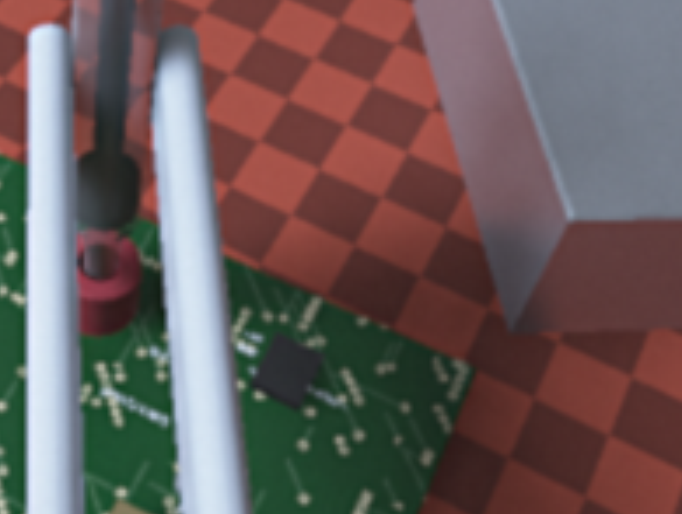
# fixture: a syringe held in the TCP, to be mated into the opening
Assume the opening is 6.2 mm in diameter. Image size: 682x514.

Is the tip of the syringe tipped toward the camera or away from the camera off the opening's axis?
Toward
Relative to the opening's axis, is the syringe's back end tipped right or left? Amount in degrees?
0°
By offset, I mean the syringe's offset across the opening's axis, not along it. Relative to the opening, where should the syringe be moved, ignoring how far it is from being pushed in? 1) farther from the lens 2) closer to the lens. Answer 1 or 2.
1
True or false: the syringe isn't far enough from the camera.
True
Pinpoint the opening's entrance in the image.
x=100, y=261
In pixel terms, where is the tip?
x=100, y=265
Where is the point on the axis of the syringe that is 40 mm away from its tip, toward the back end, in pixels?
x=114, y=61
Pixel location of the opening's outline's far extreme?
x=101, y=243
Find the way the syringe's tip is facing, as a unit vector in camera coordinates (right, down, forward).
[0.00, 0.66, 0.75]
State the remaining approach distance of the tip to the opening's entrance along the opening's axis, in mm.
1.5 mm
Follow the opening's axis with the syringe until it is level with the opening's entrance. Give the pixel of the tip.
x=100, y=271
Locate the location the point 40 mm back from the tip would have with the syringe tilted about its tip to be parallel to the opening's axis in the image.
x=113, y=68
